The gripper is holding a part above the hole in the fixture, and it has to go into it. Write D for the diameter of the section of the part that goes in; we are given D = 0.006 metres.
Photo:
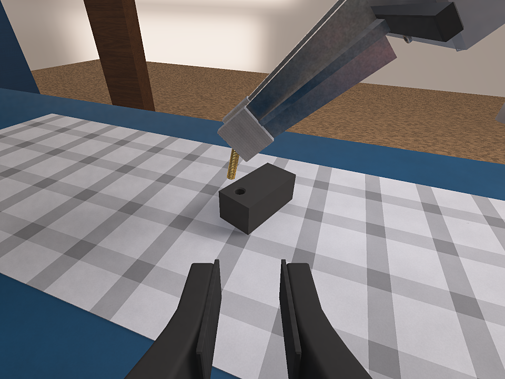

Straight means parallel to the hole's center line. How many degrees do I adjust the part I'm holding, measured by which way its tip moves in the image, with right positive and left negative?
10°

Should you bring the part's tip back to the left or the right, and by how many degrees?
The right, 10°

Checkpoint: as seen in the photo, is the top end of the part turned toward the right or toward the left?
right

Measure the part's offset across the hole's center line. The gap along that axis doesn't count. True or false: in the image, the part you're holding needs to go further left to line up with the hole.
False

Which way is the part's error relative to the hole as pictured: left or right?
Left

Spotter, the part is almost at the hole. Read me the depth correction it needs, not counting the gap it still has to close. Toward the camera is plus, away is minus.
-3.9 mm

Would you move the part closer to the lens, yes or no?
No

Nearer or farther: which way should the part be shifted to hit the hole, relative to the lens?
Farther
